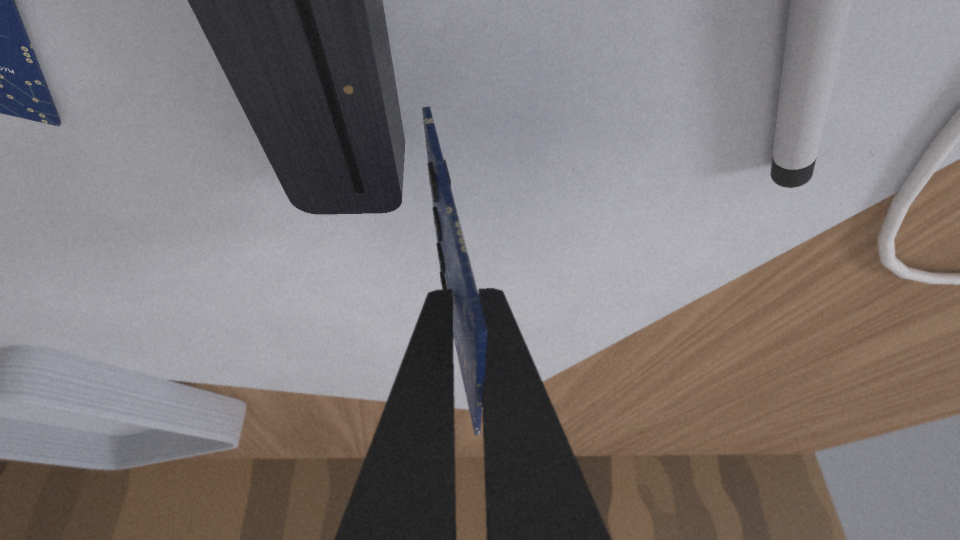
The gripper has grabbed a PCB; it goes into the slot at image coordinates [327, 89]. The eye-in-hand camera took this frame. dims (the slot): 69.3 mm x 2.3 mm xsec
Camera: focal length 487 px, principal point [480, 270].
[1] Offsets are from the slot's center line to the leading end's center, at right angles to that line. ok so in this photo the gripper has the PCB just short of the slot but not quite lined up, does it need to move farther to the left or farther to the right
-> farther to the left

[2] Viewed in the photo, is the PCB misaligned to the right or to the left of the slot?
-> Right

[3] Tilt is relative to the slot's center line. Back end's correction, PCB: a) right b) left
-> b

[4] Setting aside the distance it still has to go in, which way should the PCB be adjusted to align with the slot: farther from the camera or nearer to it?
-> Nearer
